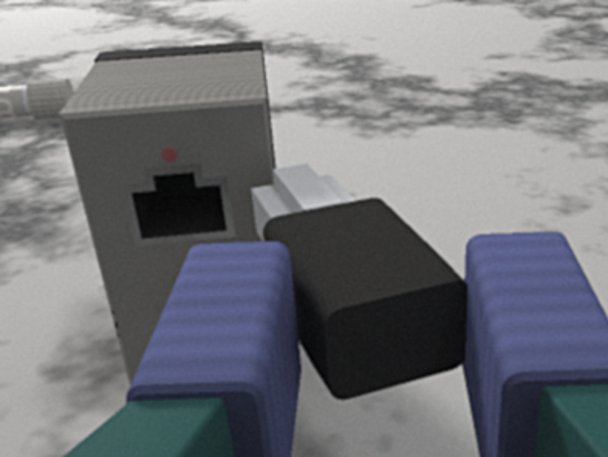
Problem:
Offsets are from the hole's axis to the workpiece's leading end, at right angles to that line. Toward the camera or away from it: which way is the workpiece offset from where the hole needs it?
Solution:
Toward
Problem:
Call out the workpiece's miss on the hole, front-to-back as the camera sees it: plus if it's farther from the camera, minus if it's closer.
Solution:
-3 mm
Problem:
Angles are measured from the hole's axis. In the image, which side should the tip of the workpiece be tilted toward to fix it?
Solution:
Right
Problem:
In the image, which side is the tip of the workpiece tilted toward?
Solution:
Left
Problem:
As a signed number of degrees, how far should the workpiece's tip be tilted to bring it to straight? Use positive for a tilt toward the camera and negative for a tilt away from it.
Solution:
+2°
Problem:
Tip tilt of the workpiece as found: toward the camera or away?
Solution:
As found, the tip is tilted 2° away from the camera.
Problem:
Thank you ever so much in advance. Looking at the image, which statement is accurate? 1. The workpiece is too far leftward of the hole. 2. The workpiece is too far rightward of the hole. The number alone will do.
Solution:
2
